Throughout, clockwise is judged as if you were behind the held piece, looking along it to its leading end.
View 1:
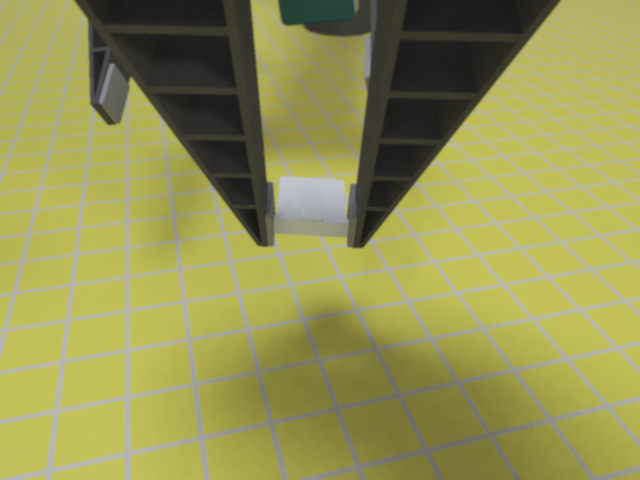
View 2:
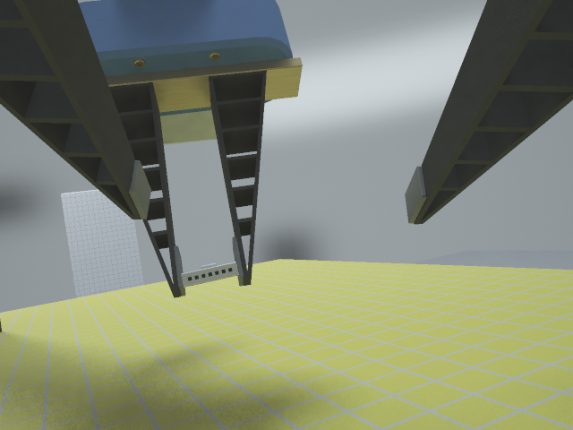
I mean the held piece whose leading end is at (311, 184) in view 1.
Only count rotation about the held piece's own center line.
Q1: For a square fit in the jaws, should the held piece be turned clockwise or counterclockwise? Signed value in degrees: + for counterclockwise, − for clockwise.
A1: 3.0
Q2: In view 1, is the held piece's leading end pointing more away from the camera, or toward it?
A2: away
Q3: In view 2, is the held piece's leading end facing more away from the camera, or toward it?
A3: toward
